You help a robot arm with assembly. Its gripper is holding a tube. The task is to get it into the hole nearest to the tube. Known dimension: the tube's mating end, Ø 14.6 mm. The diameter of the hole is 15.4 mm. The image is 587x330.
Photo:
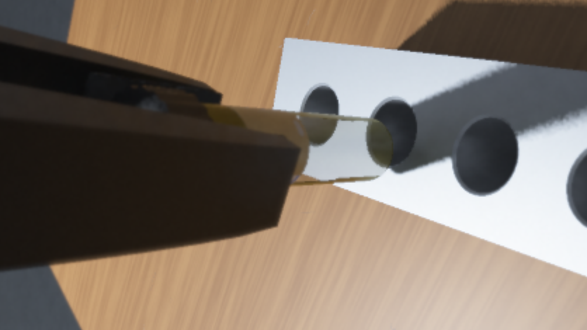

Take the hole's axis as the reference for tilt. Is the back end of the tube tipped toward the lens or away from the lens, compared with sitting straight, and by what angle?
Toward the lens, 17°
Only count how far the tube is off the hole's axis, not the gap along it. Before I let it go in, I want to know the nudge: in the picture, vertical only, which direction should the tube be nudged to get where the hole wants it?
Up
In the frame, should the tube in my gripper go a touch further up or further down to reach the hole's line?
up
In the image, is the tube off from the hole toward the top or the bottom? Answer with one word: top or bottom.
bottom
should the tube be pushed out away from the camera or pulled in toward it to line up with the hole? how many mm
pulled in toward the camera, 1 mm
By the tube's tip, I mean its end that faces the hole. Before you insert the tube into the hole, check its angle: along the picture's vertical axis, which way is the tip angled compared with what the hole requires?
Up
